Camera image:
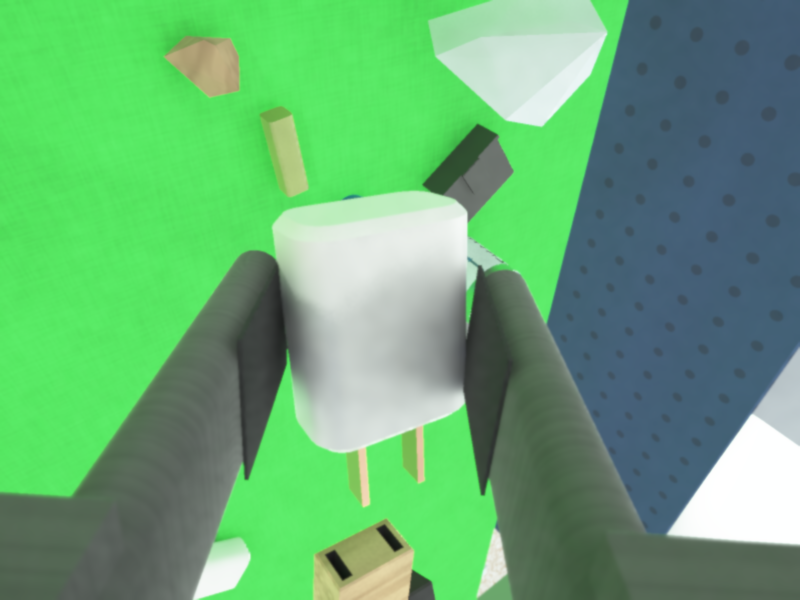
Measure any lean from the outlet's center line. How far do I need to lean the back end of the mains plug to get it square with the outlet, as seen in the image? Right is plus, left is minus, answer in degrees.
6.8°

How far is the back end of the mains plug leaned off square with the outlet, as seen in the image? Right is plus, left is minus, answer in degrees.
-6.8°

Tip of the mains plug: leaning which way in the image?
Right

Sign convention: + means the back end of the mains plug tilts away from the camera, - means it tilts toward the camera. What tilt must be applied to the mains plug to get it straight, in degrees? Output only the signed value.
-4.0

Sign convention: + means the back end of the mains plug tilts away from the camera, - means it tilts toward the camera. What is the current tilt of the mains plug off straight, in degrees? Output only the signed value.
+4.0

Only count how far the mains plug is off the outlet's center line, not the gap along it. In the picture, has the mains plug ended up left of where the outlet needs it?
No

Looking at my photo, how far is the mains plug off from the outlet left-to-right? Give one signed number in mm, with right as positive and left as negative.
+3.5 mm

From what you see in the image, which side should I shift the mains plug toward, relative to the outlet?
The left

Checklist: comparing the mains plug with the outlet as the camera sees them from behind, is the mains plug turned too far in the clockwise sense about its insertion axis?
Yes

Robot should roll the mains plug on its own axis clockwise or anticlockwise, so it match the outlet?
anticlockwise

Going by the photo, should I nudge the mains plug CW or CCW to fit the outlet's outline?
Nudge it 5.7° CCW.

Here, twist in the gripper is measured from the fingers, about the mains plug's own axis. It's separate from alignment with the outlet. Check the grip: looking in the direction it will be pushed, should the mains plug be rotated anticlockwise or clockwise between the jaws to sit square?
It should be rotated clockwise between the jaws.

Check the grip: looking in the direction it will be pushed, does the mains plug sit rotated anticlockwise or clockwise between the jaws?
It sits rotated anticlockwise between the jaws.

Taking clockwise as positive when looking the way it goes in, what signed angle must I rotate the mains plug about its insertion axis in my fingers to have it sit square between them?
29.9°

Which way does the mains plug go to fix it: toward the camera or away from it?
Toward the camera, 4.3 mm.

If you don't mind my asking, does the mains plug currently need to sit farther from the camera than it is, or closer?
closer
